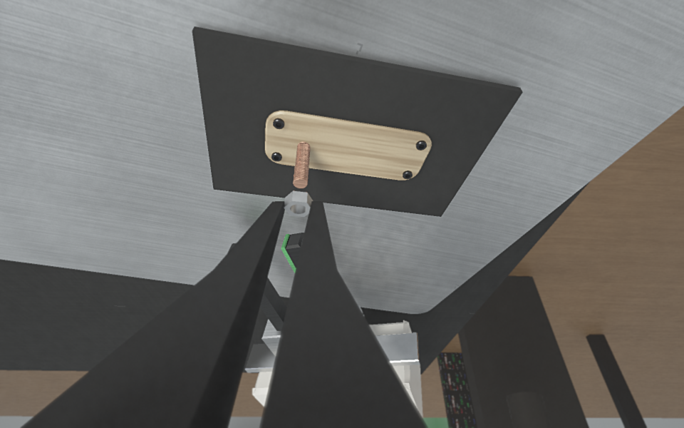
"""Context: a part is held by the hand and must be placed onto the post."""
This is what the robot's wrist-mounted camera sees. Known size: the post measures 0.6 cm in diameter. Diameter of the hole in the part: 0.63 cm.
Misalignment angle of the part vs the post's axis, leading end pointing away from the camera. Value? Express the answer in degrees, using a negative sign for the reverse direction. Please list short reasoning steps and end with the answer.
If it were straight, the part would be seen about 49° from end-on
It's seen about 52° from end-on
Its rear end leans 52 - 49 = 3° away from the camera, so its leading end points towards the camera
=> -3

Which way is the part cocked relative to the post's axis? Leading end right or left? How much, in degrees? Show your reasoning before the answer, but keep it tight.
Leading end at x=299, y=198
10 mm back along its center line: x=297, y=219
If it were straight, that would be at x=297, y=218
The difference has a component of 0.3 px right
At about 2.68 px/mm, that's 0.3 / 2.68 = 0.1 mm
Its rear end leans asin(0.1 / 10) = 1° that way, so its leading end points left
=> left, 1°

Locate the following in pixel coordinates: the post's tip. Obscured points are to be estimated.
x=300, y=183

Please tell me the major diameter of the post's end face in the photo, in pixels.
14 px

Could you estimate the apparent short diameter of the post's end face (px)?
10 px

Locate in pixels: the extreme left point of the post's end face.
x=293, y=183

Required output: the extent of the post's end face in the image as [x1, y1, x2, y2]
[293, 178, 307, 188]

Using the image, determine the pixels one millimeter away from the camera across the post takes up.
1.7

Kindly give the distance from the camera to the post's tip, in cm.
14.7 cm

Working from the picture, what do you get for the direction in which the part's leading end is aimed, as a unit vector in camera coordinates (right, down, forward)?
[-0.01, -0.82, 0.58]

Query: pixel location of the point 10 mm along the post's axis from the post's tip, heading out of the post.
x=298, y=202

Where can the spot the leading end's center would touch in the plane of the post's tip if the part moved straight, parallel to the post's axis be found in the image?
x=300, y=183

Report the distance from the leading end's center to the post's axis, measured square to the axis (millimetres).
0.1 mm
